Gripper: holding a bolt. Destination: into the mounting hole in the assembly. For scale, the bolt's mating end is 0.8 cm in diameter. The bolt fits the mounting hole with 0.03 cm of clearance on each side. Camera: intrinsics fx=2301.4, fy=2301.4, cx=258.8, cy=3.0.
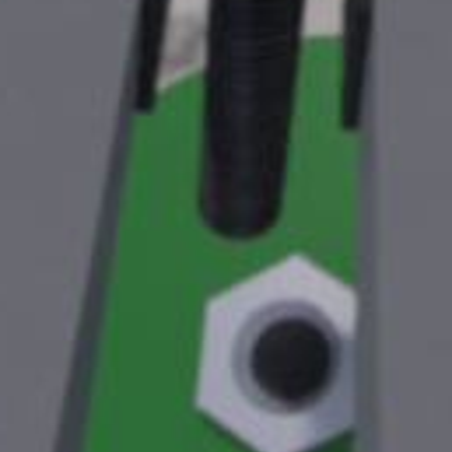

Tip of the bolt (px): (239, 205)
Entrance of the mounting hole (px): (285, 356)
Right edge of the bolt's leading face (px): (281, 210)
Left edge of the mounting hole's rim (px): (245, 359)
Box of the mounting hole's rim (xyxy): [245, 314, 327, 399]
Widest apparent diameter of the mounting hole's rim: 87 px
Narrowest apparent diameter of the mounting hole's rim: 80 px
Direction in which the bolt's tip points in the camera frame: [-0.05, 0.61, 0.79]
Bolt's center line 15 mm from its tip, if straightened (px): (180, 162)
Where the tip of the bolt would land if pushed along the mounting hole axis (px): (317, 262)
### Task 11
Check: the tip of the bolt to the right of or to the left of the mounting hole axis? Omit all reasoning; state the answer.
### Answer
Right
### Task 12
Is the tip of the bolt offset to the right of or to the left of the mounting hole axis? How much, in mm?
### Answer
3.3 mm right
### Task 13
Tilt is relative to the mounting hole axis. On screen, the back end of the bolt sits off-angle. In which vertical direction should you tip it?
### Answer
Down
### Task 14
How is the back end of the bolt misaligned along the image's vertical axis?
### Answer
Tilted up
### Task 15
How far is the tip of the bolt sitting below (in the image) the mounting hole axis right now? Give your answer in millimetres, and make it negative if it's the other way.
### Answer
-9.2
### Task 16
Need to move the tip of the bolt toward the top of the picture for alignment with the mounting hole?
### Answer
No
